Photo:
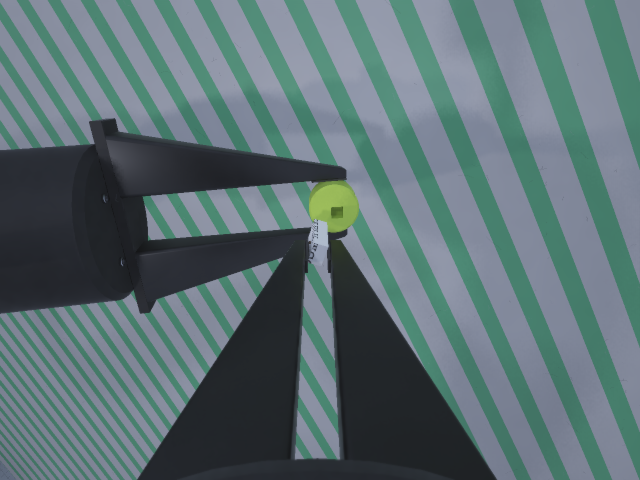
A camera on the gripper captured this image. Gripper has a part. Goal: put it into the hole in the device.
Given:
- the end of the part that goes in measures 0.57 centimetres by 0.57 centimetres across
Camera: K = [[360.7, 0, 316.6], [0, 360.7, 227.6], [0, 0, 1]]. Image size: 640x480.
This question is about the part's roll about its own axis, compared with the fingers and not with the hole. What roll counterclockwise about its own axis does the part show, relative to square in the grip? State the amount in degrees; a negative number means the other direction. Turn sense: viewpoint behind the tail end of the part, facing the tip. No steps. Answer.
-17
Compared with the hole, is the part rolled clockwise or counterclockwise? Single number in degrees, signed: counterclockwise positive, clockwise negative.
-20
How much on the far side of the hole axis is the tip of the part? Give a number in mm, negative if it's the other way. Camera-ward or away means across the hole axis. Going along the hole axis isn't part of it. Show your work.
Tip at (317, 225), hole at (337, 212)
Gap along the axis ≈ 8.3 mm
Pushed straight in, it lands at (317, 220)
Its miss has a component of 4.3 px to the far side
Scale that way ≈ 1.74 px/mm
Offset = 4.3 / 1.74 = 2.5 mm
=> 2.5
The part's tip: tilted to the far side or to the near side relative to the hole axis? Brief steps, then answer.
If it were straight, the part would be seen about 21° from end-on
It's seen about 26° from end-on
Its tail end leans 26 - 21 = 5° to the far side, so its tip points to the near side
=> near side
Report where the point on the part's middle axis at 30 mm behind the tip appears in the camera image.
(317, 254)
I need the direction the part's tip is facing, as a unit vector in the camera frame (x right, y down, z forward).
[0.00, -0.44, 0.90]
